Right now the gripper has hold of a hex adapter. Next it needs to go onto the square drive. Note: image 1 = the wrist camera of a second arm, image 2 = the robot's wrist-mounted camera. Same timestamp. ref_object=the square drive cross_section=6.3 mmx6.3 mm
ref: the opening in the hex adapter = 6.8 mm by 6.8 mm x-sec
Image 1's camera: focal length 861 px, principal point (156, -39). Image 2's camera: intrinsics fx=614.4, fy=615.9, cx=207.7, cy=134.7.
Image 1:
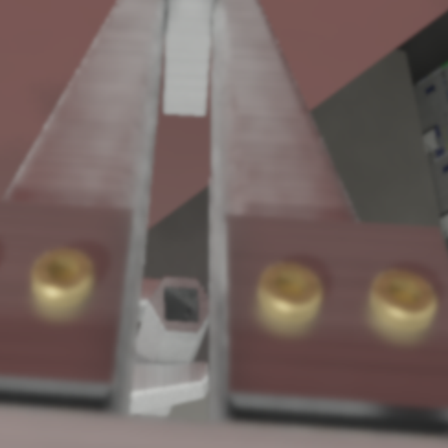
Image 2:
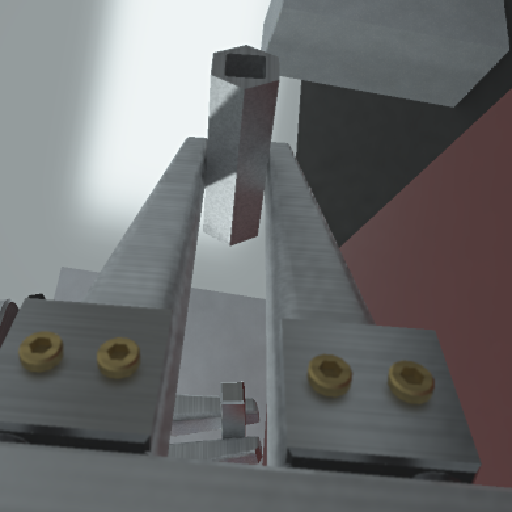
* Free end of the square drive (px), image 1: (185, 101)
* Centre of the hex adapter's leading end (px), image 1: (181, 304)
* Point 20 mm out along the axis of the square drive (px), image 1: (180, 185)
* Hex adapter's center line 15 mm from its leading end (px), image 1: (169, 339)
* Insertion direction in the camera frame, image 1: [0.01, -0.79, -0.61]
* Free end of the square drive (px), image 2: (232, 391)
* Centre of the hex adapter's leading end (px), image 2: (231, 222)
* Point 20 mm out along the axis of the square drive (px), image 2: (231, 340)
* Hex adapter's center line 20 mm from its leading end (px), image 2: (237, 151)
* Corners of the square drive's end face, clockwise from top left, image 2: (221, 382), (242, 382), (243, 400), (222, 401)
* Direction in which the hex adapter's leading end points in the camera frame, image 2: [-0.04, 0.75, 0.66]
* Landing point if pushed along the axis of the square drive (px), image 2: (234, 387)
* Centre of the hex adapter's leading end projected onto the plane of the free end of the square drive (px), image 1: (193, 99)
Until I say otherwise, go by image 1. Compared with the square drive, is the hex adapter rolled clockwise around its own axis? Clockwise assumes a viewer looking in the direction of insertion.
Yes
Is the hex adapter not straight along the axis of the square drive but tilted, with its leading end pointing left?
No
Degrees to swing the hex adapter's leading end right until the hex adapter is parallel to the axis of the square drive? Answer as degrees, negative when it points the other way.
-8
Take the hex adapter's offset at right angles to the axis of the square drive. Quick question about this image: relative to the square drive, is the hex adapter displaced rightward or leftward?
It's displaced rightward.
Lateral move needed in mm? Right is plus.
-1 mm
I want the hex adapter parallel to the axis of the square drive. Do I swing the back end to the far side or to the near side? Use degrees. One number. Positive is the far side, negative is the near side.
-4
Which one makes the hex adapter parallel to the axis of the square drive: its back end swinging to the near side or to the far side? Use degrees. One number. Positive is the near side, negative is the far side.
4
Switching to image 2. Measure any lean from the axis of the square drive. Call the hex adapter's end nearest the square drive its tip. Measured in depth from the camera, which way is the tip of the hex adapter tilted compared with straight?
Away from the camera
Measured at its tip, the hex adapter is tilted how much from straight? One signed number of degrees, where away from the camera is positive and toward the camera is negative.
+8°
